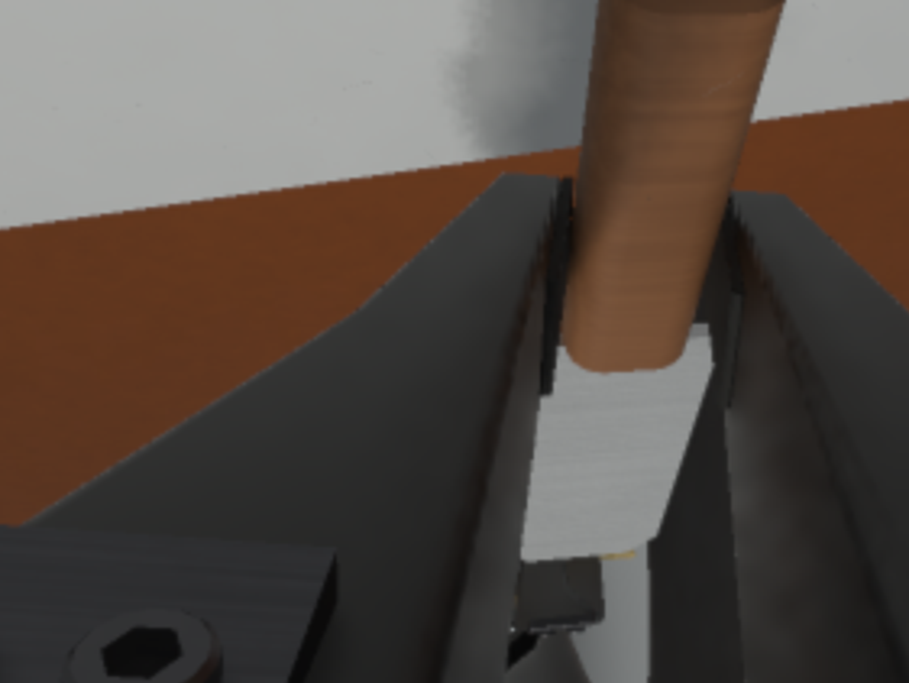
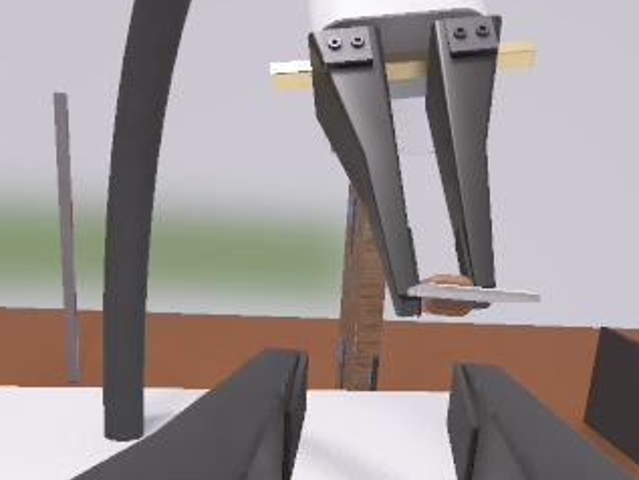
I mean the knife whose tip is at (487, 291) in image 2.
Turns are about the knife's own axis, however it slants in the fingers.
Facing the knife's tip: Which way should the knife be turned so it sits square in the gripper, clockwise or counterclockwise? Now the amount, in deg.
11° counterclockwise
